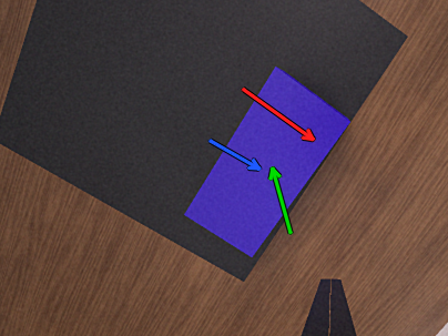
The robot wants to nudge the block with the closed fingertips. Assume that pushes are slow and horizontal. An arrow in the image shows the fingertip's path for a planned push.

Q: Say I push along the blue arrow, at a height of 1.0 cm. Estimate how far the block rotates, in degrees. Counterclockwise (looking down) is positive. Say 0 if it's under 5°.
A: 16
